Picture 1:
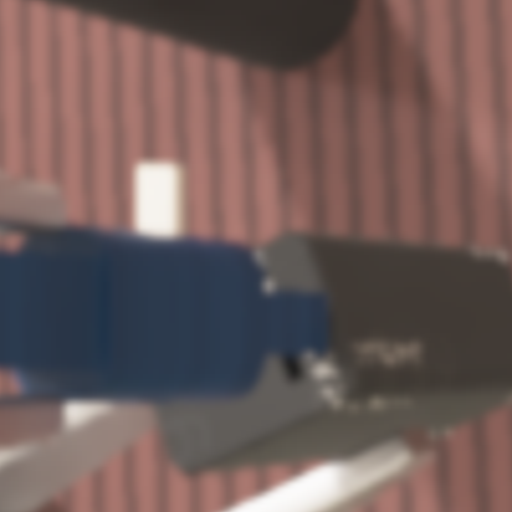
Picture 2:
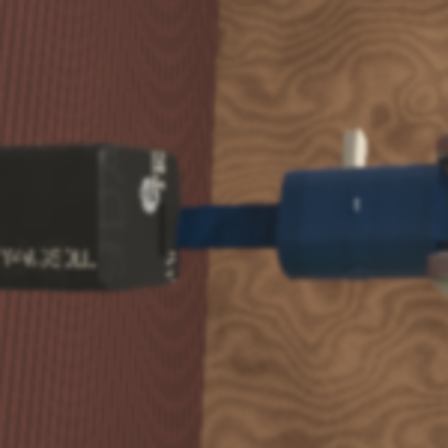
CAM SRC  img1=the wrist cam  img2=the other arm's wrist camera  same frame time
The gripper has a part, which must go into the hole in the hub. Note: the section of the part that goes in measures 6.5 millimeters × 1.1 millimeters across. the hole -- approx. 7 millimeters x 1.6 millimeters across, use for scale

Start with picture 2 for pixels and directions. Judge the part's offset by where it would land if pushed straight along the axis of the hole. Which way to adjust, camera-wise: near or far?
Near.
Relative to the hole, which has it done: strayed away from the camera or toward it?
away
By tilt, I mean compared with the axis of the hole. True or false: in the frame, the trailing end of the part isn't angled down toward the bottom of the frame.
True
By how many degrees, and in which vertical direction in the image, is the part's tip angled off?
2° down
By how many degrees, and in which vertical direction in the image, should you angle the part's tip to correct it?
2° up
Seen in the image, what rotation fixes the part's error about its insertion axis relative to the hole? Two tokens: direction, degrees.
anticlockwise 23
